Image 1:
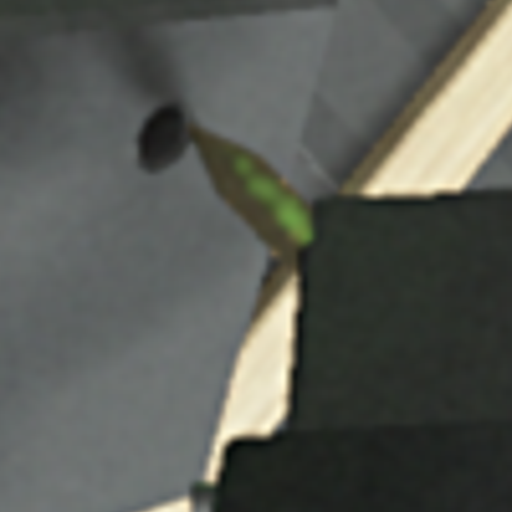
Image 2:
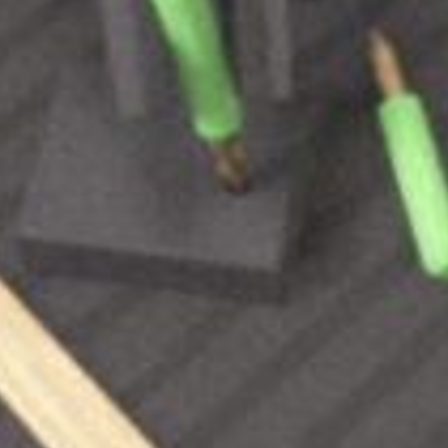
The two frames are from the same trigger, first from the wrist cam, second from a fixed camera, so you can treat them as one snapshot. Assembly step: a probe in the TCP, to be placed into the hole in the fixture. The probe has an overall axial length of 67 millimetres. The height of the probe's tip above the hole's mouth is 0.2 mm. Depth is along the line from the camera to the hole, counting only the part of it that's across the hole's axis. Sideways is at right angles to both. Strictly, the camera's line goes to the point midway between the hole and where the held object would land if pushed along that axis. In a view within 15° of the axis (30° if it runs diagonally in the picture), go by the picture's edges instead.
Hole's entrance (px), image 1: [165, 136]
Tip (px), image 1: [189, 125]
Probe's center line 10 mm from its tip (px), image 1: [253, 189]
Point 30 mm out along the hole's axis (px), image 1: [403, 290]
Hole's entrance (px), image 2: [239, 181]
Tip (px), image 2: [241, 191]
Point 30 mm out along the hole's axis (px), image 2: [229, 98]
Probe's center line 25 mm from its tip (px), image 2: [217, 113]
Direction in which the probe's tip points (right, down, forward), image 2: [0.14, 0.63, 0.77]
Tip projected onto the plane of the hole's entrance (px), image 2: [241, 191]
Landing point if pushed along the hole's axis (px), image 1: [187, 124]

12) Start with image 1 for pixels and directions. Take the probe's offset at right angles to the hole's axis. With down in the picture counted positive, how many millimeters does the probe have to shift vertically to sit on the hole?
2.0 mm

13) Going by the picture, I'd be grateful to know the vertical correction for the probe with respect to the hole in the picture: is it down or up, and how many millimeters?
Down, 2.0 mm

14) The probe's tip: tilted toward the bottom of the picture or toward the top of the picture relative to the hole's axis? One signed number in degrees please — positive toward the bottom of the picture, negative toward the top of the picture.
-9.9

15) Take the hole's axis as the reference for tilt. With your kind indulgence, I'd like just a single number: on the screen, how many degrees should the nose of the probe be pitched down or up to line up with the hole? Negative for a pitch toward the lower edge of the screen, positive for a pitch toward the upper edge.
-9.9°

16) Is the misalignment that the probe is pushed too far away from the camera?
Yes

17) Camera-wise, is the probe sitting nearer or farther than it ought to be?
farther
